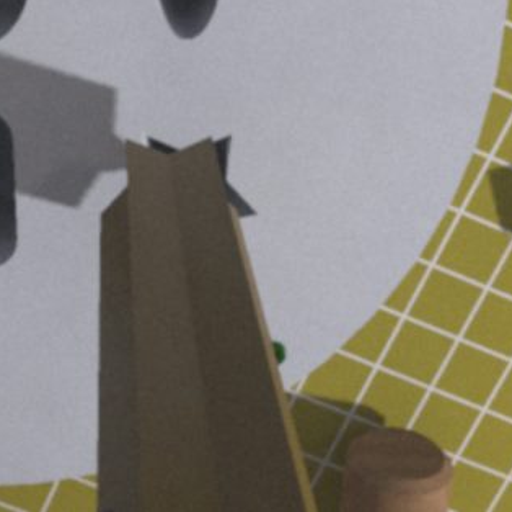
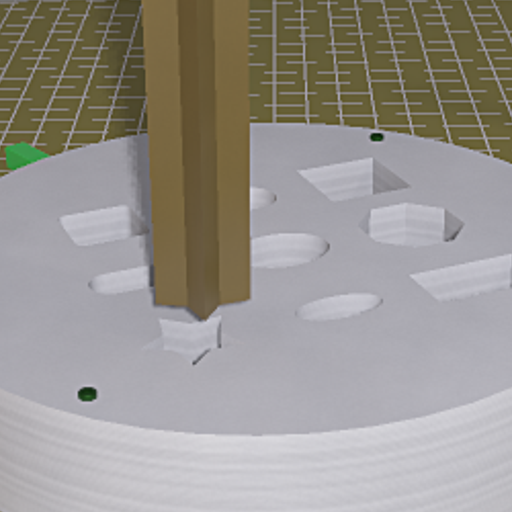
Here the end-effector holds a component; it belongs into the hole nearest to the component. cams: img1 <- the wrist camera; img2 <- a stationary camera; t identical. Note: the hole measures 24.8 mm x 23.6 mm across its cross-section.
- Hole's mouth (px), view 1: (186, 192)
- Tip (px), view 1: (168, 191)
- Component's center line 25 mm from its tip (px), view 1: (178, 263)
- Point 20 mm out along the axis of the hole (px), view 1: (181, 240)
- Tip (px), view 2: (202, 293)
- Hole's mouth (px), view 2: (192, 337)
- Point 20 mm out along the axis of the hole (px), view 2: (188, 262)
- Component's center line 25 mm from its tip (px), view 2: (200, 202)
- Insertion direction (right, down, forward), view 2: [0.04, 0.91, 0.42]
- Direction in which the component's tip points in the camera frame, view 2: [0.04, 0.86, 0.51]
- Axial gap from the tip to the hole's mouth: 0.0098 m
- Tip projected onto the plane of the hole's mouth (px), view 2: (203, 329)
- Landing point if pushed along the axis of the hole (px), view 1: (171, 170)
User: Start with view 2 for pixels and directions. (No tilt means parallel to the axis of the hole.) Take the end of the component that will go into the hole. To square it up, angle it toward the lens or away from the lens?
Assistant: Toward the lens
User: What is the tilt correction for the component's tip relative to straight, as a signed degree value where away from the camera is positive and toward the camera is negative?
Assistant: -6°
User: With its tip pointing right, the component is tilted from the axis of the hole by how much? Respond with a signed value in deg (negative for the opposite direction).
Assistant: 0
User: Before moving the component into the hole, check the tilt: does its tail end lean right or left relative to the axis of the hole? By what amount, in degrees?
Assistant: 0°
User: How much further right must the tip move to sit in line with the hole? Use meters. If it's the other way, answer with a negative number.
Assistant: -0.0029
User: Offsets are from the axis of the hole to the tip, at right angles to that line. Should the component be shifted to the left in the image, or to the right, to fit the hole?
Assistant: It should be shifted to the left.
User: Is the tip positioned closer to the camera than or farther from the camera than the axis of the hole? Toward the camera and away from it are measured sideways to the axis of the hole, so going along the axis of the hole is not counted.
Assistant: Farther
